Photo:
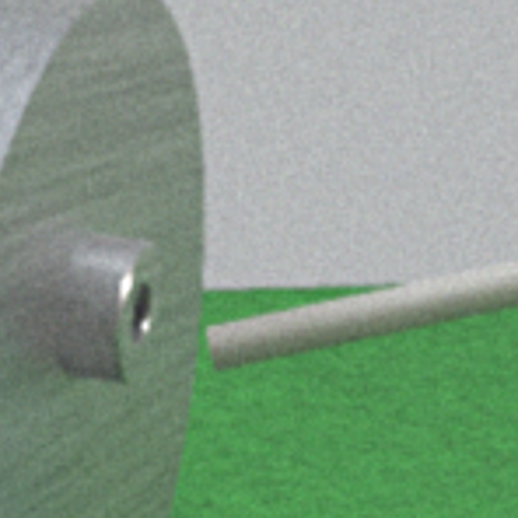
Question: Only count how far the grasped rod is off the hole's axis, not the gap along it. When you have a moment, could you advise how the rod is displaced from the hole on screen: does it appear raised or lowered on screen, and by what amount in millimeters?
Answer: Lowered, 3 mm
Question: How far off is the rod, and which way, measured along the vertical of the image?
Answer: 3 mm toward the bottom
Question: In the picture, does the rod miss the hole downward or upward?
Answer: It misses downward in the picture.
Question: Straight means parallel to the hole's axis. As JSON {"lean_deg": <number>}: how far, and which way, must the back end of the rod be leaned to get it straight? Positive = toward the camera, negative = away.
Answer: {"lean_deg": 7.3}
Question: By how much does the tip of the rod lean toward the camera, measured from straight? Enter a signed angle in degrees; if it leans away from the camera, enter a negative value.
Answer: 7.3°
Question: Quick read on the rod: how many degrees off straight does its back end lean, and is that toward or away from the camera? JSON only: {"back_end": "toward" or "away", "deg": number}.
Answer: {"back_end": "away", "deg": 7.3}
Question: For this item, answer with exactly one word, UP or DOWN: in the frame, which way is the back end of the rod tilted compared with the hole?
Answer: UP
